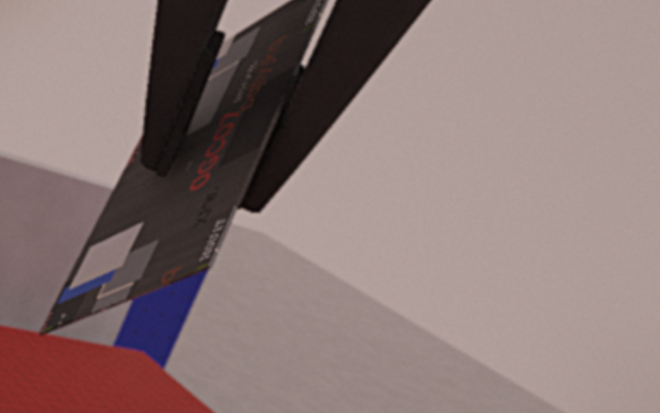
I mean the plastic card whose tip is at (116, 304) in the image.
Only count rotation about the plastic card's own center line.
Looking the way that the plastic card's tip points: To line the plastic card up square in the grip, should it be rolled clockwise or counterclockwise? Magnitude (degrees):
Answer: 30° clockwise
